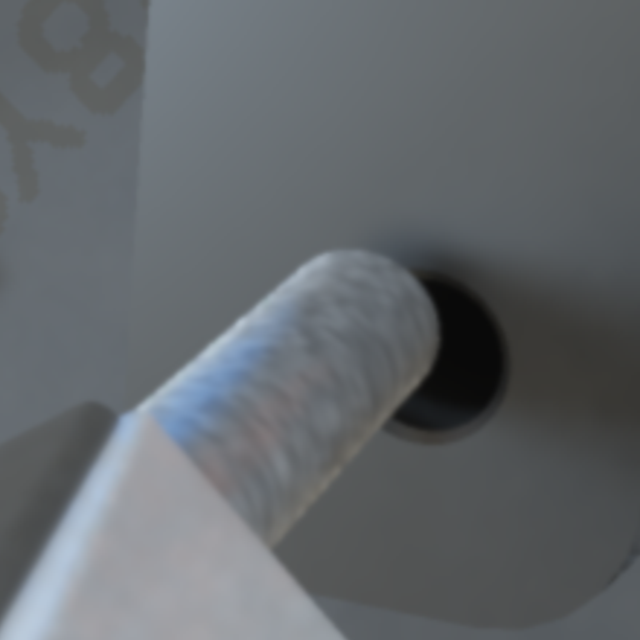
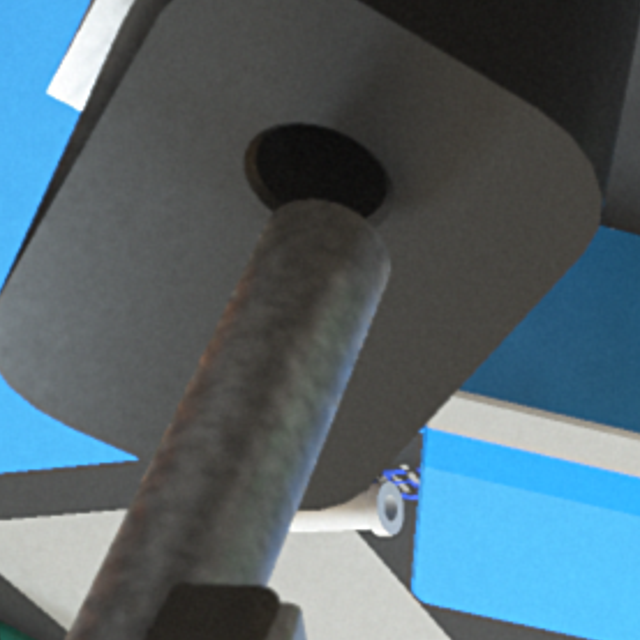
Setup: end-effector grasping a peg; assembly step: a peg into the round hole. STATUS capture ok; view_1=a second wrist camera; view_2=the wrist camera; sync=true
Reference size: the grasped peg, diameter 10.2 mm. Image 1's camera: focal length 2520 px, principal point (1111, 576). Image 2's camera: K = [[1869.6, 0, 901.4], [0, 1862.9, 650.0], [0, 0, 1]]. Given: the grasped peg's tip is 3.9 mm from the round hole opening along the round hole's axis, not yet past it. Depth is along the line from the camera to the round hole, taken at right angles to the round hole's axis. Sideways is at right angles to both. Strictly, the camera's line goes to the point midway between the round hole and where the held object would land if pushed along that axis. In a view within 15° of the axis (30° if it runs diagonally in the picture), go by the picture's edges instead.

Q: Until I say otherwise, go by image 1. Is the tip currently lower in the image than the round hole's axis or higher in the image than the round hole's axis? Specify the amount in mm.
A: Higher, 3.7 mm
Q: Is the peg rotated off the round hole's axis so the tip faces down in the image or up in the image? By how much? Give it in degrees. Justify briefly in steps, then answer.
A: Tip at (362, 324)
20 mm back along its center line: (254, 429)
If it were straight, that would be at (226, 388)
The difference has a component of 50.0 px down in the image
At about 17.83 px/mm, that's 50.0 / 17.83 = 2.8 mm
Its back end leans asin(2.8 / 20) = 8° that way, so its tip points up in the image
So: Up, 8 degrees
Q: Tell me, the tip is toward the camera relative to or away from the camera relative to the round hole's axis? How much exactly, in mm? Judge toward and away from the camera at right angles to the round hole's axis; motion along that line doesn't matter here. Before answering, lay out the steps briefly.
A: Image 1: tip at (362, 324), round hole at (423, 358)
Image 2: tip at (328, 249), round hole at (319, 181)
Let g be the gap along the axis, d the offset away from image 1's camera, and s the offset downward in image 1
s ≈ -3.7 mm
In image 1 it looks 2.3 mm out along the axis: 0.41 g + 0.91 d + 0.02 s = 2.3
In image 2 it looks 4.9 mm out along the axis: 0.71 g - 0.3 d - 0.64 s = 4.9
Solving: g = 3.9 mm, d = 0.8 mm
So: Away, 0.8 mm
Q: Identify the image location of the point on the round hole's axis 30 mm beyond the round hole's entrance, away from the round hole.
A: (224, 465)
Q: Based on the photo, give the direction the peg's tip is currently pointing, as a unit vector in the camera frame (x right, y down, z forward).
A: [0.04, -0.40, 0.92]
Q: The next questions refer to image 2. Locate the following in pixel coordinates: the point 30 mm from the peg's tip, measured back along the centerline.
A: (219, 498)
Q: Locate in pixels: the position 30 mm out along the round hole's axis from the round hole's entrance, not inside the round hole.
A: (225, 463)
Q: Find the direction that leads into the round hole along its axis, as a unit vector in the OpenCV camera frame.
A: [0.05, -0.82, 0.57]
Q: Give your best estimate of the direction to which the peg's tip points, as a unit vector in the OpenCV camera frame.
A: [0.05, -0.73, 0.68]
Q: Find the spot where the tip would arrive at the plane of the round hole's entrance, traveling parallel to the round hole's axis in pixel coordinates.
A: (338, 216)
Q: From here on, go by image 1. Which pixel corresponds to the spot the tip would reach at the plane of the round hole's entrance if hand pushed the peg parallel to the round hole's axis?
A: (385, 313)
